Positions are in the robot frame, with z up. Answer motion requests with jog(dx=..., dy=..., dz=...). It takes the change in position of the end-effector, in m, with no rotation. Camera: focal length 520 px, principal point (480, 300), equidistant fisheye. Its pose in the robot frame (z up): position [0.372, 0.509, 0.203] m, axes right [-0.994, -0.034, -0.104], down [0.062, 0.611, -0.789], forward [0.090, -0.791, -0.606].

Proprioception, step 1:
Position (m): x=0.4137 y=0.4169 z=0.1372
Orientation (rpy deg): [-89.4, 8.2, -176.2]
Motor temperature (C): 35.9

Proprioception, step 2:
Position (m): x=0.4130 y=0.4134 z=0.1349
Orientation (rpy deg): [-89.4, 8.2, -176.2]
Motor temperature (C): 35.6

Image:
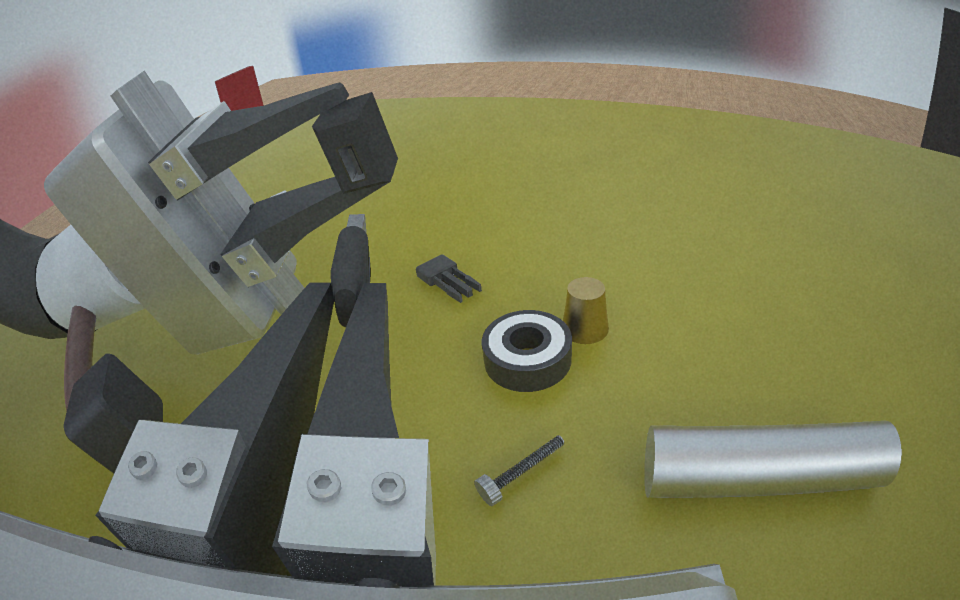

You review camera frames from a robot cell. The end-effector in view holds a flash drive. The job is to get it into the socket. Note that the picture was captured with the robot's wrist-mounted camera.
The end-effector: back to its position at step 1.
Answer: jog(dx=0.0007, dy=0.0035, dz=0.0023)
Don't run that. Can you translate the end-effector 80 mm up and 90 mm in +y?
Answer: jog(dx=0.0000, dy=0.0900, dz=0.0800)
